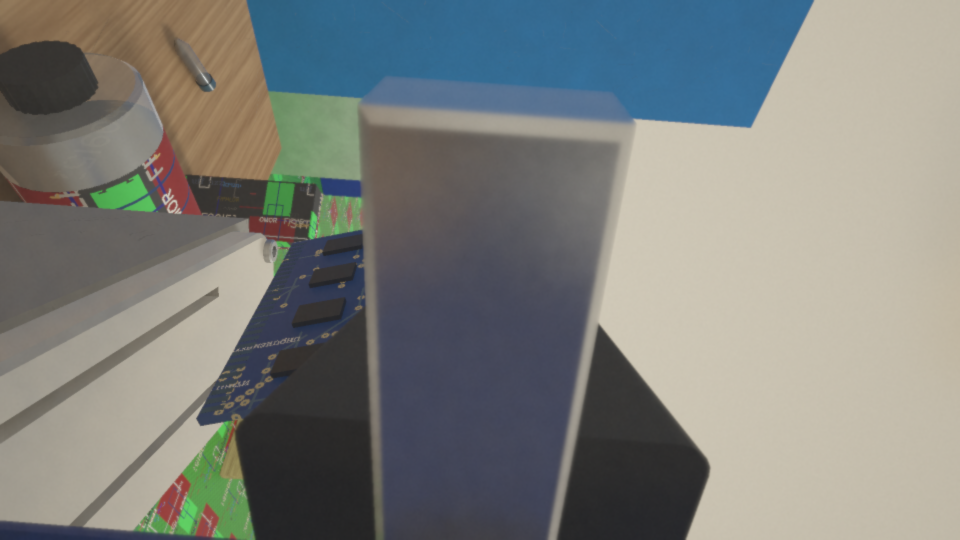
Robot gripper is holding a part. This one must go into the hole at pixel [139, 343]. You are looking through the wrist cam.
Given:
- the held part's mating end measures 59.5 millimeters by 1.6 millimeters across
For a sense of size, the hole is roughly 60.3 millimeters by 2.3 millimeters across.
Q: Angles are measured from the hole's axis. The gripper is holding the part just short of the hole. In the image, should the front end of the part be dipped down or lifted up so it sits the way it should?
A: up
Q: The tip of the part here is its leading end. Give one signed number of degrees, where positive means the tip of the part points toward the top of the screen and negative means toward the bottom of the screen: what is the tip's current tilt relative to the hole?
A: -14
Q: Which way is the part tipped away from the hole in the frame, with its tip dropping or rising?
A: dropping
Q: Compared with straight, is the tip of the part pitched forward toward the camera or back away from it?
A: The tip is pitched back away from the camera.
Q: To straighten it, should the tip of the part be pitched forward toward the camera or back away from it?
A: The tip should be pitched forward toward the camera.
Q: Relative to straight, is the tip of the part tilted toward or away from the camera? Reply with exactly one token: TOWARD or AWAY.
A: AWAY
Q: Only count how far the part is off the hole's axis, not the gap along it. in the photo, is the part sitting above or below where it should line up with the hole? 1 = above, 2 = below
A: 1
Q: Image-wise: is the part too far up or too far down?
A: Too far up
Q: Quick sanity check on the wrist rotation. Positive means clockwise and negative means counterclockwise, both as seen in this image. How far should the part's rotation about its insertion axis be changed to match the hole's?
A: 15°
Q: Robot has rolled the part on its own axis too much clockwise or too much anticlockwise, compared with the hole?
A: anticlockwise
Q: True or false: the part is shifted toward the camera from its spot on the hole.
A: False
